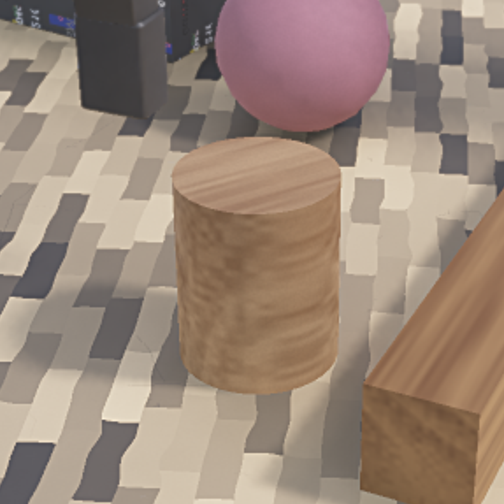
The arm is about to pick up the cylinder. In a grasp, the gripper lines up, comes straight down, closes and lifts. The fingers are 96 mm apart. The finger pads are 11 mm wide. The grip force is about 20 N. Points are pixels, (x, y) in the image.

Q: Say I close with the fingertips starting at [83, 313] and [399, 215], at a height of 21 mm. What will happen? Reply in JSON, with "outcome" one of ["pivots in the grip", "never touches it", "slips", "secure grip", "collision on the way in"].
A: {"outcome": "secure grip"}
